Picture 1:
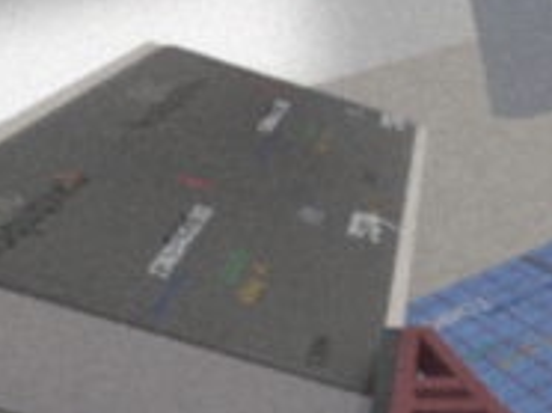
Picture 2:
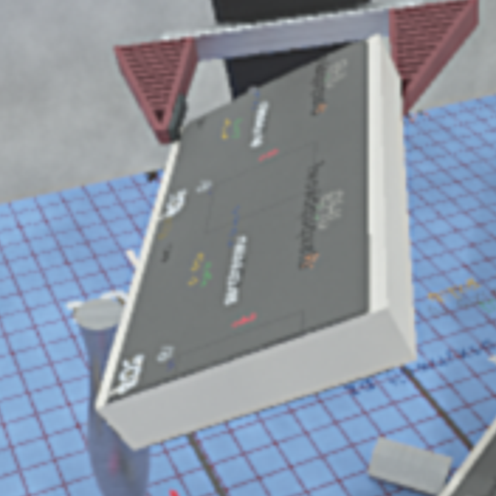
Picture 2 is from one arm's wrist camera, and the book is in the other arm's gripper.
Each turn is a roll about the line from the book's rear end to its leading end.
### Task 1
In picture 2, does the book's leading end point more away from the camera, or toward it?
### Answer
toward
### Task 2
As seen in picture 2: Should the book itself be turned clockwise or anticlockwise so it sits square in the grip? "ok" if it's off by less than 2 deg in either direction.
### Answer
clockwise
